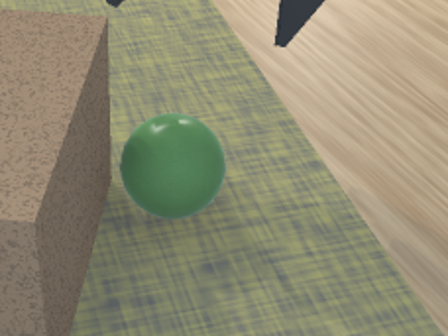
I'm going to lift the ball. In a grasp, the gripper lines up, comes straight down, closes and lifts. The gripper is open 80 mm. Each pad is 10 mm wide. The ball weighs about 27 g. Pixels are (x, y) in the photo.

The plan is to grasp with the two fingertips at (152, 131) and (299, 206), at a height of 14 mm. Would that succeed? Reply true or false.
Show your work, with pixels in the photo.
Way in: clear.
The fingers overlap it by 22 mm from their tips.
They only catch its edge, so the first finger pushes it aside.
Answer: false
